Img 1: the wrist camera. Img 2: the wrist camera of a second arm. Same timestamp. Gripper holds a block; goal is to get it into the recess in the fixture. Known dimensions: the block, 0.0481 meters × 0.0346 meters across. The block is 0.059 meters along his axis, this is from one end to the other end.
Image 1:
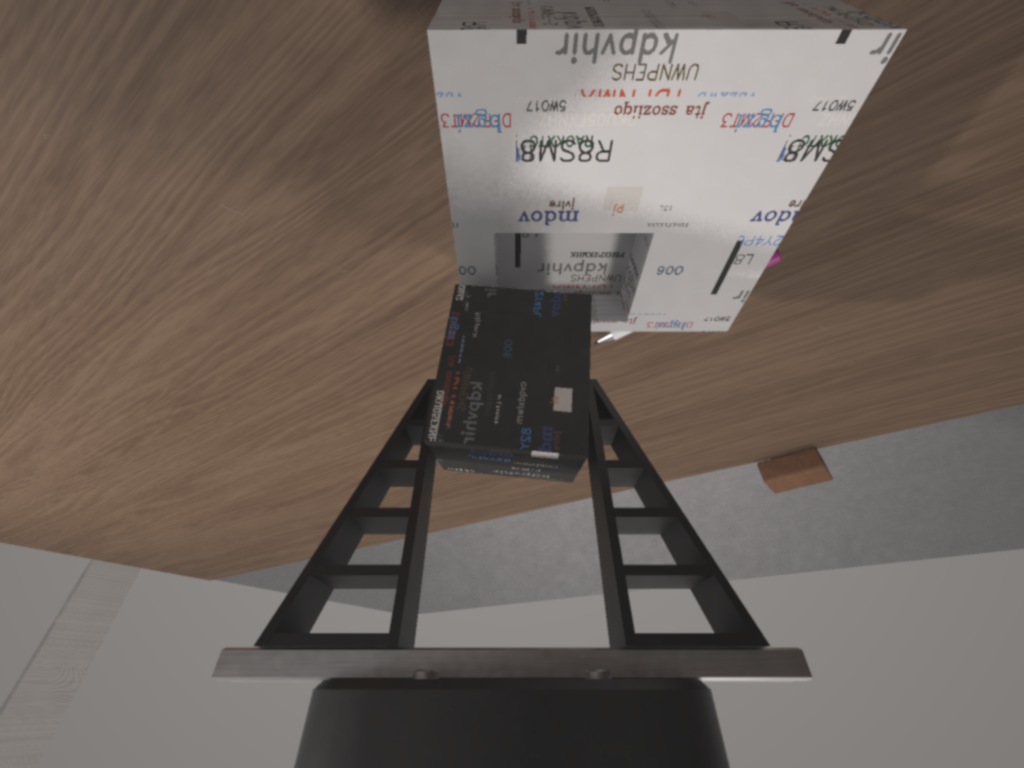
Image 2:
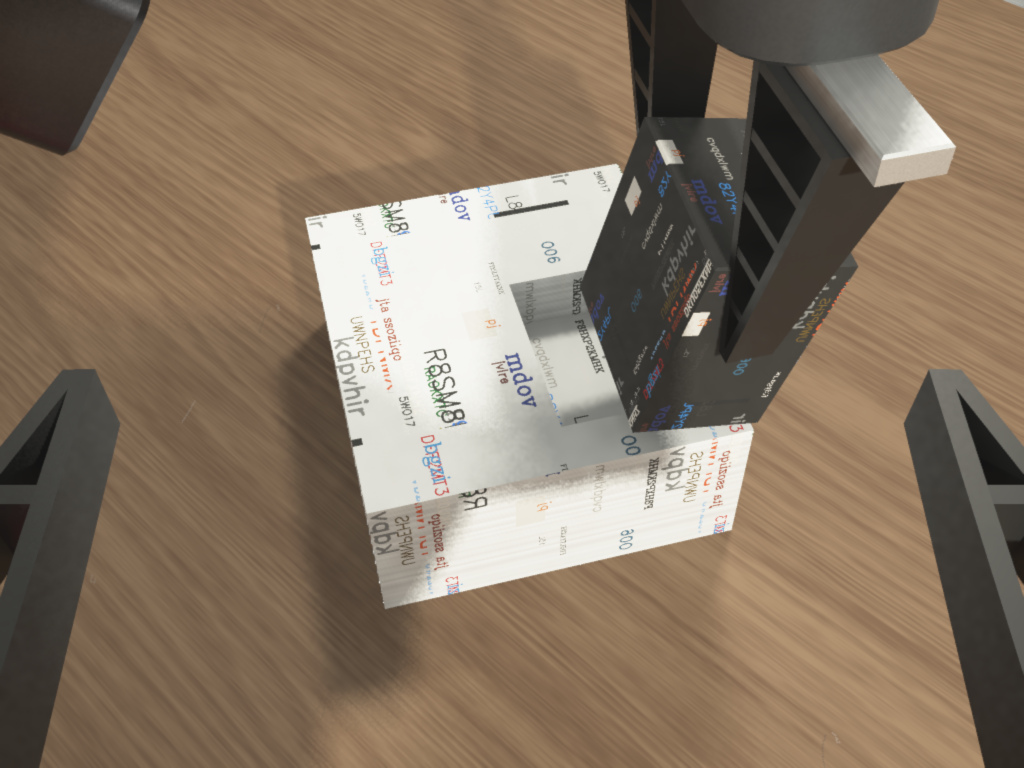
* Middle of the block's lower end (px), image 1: (522, 316)
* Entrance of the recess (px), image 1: (567, 282)
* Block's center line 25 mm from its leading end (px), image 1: (516, 373)
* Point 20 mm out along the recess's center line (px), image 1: (572, 318)
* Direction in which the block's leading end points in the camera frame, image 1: [0.10, -0.90, 0.43]
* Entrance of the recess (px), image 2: (606, 337)
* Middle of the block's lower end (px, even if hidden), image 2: (665, 354)
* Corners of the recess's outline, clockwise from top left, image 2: (508, 284), (645, 258), (712, 395), (561, 426)
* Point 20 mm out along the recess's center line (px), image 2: (609, 284)
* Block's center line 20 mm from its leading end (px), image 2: (690, 303)
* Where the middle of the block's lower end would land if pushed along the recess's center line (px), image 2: (663, 374)
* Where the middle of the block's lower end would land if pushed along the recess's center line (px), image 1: (522, 303)

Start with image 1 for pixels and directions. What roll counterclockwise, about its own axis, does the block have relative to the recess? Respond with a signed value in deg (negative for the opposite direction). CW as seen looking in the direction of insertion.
0.0

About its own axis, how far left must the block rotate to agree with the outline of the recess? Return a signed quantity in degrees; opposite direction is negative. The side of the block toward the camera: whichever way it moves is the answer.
0.0

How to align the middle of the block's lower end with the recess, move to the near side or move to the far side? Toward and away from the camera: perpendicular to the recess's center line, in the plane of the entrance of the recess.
Near side

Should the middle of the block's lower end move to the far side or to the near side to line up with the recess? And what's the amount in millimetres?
8 mm to the near side

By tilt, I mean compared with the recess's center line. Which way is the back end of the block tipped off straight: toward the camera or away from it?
The back end is tipped away from the camera.

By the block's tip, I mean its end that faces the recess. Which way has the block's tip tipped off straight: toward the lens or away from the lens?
Toward the lens, by 11.3°.

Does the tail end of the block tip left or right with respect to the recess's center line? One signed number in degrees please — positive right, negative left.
-7.4

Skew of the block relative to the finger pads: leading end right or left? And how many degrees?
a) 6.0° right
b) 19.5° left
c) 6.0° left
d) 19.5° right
a

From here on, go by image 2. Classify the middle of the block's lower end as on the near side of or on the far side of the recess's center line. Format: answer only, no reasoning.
Near side
